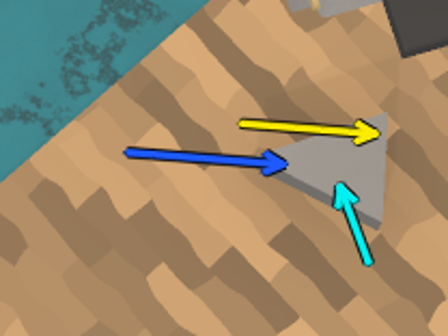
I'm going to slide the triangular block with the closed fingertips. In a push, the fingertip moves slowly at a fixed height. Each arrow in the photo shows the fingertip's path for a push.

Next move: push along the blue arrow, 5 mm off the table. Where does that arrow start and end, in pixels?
From (128, 152) to (283, 164)

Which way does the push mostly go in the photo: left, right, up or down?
right

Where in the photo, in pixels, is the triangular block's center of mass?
(339, 168)

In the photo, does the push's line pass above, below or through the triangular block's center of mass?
Through it

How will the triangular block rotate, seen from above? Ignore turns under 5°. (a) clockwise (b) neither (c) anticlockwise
b
